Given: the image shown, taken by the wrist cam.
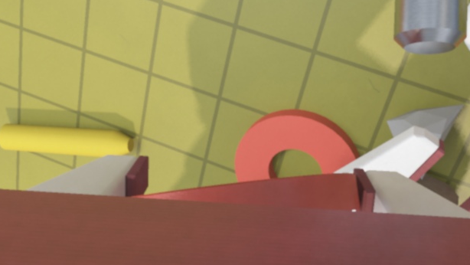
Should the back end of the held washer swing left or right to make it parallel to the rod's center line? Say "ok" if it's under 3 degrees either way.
left

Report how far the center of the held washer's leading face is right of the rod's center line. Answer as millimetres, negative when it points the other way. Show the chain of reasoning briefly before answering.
Leading end at [219, 191], rod at [429, 48]
Gap along the axis ≈ 30.0 mm
Pushed straight on, it lands at [229, 39]
Its miss has a component of 200.5 px left
Scale that way ≈ 5.18 px/mm
Offset = 200.5 / 5.18 = 38.7 mm
Answer: -38.7
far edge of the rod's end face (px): [425, 54]
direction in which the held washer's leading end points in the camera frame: [-0.12, -0.99, 0.11]
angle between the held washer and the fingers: 69 degrees
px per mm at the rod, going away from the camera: 1.6
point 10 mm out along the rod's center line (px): [427, 99]
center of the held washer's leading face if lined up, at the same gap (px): [424, 203]
